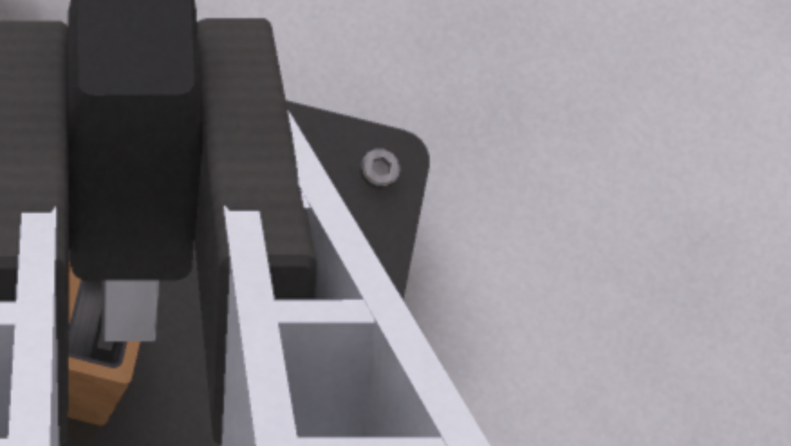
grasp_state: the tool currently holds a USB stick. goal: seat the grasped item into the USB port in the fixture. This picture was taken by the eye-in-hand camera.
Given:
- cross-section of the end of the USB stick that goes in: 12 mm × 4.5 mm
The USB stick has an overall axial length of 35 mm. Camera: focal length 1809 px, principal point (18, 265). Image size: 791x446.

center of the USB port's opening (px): (107, 296)
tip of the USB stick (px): (128, 281)
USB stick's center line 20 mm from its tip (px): (131, 149)
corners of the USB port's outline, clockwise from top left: (97, 228), (147, 241), (117, 365), (66, 352)
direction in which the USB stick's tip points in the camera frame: [0.04, 0.51, 0.86]
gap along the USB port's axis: 14.5 mm
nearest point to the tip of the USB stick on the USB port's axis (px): (124, 256)
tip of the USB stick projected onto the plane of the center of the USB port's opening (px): (110, 319)

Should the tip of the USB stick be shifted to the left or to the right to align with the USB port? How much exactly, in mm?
0.3 mm left

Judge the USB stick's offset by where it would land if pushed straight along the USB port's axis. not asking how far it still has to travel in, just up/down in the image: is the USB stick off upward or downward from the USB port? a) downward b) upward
a

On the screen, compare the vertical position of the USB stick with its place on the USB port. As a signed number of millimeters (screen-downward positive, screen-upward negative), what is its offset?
+2.2 mm

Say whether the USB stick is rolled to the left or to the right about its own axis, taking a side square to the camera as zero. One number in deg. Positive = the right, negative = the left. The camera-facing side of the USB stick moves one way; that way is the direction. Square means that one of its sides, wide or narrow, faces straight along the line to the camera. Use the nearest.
2

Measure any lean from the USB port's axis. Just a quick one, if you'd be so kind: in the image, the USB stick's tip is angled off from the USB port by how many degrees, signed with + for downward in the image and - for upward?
+16°

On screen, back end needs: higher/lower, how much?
Lower, 16°

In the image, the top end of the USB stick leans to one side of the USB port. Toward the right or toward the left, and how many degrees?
Toward the left, 5°

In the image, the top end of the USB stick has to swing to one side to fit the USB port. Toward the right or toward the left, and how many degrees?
Toward the right, 5°

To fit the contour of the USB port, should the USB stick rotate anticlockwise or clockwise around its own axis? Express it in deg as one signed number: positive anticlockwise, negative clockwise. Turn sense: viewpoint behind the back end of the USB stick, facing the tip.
-13
